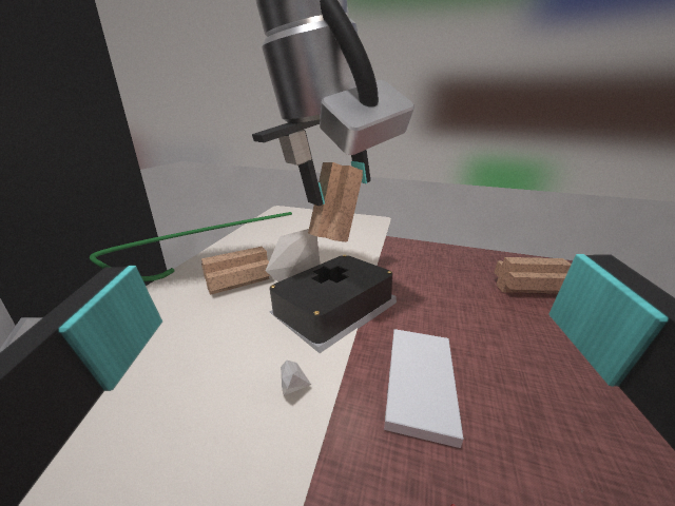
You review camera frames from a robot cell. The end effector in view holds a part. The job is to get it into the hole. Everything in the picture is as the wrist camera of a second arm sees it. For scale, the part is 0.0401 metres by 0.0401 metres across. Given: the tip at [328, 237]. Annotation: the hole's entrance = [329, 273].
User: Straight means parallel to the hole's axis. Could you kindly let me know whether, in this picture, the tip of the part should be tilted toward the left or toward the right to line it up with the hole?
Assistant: The tip should be tilted toward the right.
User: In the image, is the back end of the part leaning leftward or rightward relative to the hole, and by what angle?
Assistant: Rightward, 15°
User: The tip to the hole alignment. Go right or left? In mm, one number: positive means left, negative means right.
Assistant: 0.4
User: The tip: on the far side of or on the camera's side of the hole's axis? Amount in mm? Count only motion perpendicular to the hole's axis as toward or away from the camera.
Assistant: Hard to tell from this view: somewhere between 16.0 mm to the camera's side and 4.0 mm to the camera's side. I'd look again from closer, or from another side.
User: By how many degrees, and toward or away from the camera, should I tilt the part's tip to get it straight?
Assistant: 15 degrees, away from the camera.
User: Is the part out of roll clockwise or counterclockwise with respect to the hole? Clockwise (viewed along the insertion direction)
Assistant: Clockwise
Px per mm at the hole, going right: 0.9
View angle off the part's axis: 85°
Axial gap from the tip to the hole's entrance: 46.1 mm
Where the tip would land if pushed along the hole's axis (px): [330, 276]
